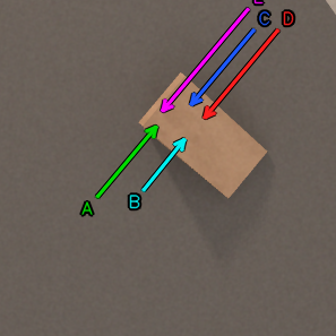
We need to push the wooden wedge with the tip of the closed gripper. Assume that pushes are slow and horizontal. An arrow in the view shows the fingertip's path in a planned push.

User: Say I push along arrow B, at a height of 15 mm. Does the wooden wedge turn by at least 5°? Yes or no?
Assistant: No
